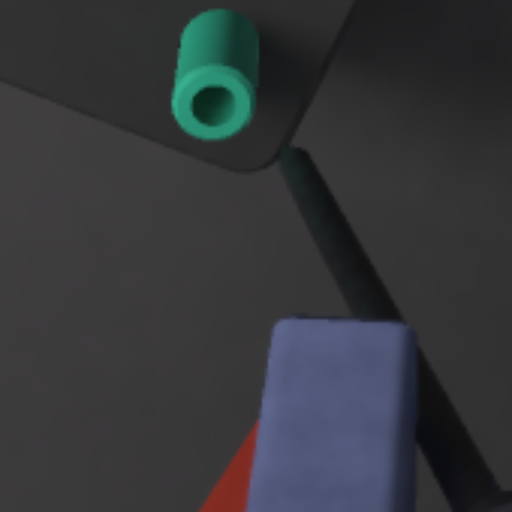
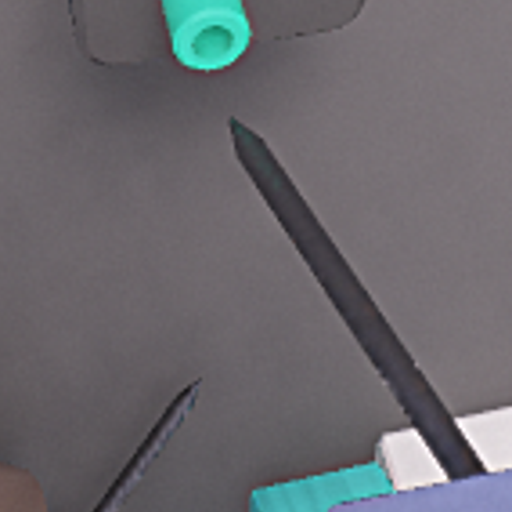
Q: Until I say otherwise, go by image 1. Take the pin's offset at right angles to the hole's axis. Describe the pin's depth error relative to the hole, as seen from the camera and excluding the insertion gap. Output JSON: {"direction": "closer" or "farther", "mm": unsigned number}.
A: {"direction": "farther", "mm": 1.4}
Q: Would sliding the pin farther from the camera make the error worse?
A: Yes
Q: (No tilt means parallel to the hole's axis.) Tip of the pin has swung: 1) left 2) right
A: 1
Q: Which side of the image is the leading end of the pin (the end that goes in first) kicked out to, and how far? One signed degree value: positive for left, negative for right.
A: 10.7°
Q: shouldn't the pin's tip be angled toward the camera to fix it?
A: yes
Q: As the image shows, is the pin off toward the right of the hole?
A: Yes
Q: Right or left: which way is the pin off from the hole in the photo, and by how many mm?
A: Right, 5.2 mm
